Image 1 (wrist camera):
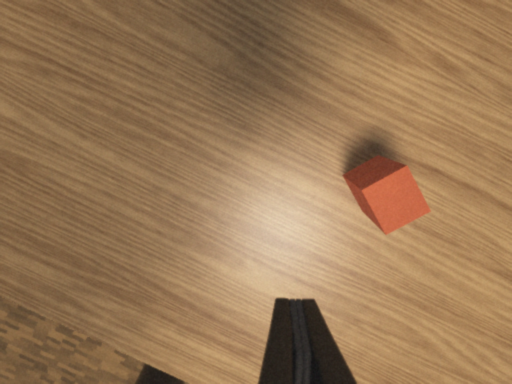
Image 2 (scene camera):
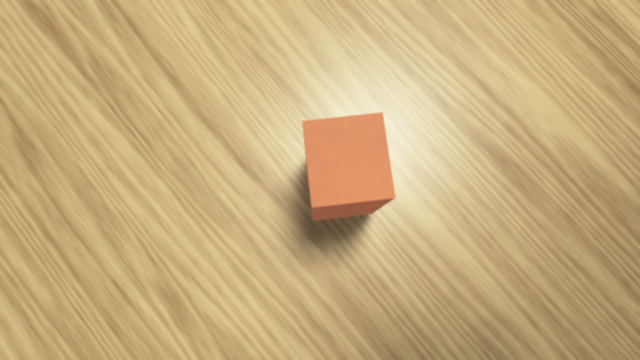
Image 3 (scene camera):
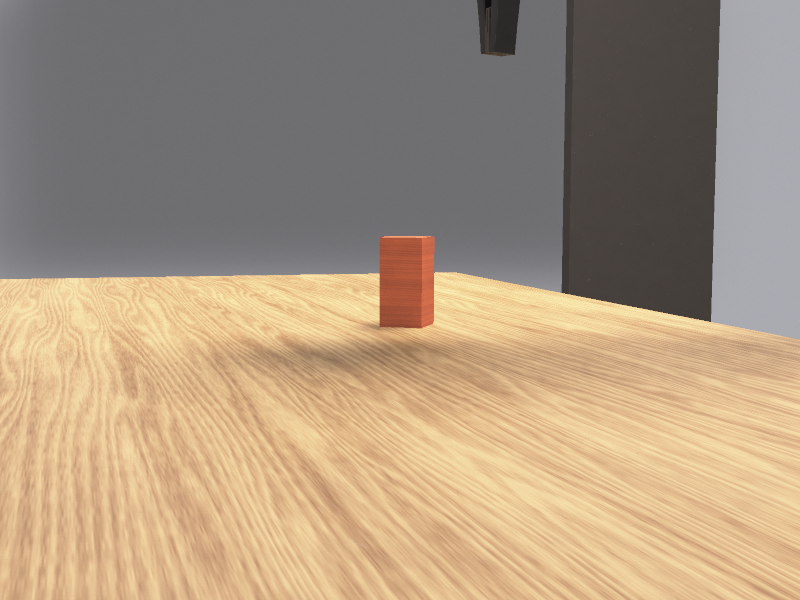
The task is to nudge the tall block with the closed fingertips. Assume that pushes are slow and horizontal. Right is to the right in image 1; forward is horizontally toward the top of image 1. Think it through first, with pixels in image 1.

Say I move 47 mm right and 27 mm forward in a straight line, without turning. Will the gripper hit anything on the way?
Path of the gripper's tip: (294, 328) to (451, 248)
Height above the table: 189 mm to 189 mm
Nothing is in the way.
Answer: No
